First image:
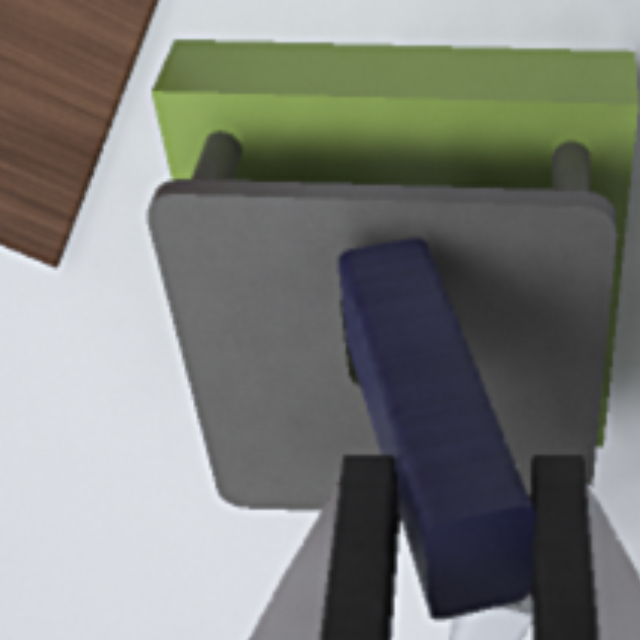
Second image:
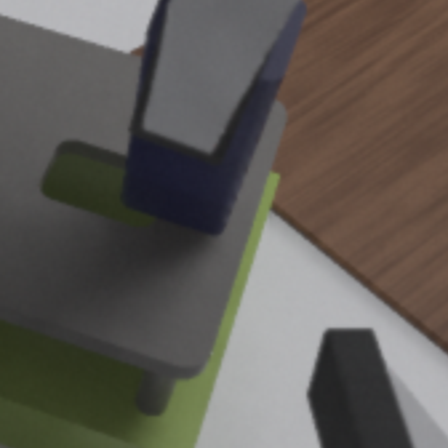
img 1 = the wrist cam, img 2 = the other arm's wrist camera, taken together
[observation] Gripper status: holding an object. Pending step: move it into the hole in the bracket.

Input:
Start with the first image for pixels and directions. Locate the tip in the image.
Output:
[386, 295]
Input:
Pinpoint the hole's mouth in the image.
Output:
[394, 341]
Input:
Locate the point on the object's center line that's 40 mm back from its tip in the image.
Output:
[471, 538]
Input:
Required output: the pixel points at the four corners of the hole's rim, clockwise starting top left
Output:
[338, 287], [442, 290], [446, 392], [350, 388]
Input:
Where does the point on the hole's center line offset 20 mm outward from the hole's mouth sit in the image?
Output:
[377, 453]
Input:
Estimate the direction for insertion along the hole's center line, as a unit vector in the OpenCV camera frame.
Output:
[0.05, -0.74, 0.67]
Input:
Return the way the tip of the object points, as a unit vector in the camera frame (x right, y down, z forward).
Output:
[-0.27, -0.70, 0.66]
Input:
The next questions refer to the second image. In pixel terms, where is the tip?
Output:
[180, 188]
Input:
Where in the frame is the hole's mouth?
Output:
[105, 182]
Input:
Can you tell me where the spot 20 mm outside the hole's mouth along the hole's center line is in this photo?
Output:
[127, 81]
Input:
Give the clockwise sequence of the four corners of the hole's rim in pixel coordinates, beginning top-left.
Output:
[62, 135], [174, 170], [150, 231], [33, 193]
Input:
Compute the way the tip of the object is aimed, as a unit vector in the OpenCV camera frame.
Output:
[0.04, 0.31, 0.95]
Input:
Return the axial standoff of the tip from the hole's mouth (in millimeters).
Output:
3.5 mm
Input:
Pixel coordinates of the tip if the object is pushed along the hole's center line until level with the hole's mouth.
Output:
[176, 204]
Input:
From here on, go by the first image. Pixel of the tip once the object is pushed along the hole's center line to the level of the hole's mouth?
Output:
[389, 276]
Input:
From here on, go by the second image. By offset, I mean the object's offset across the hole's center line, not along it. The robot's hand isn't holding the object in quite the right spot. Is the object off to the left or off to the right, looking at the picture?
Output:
It's off to the right.
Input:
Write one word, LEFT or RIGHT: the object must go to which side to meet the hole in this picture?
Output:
LEFT
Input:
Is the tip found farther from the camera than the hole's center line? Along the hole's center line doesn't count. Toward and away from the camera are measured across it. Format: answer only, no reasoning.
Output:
no
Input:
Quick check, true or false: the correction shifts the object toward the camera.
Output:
False
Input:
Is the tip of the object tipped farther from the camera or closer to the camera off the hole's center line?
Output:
farther
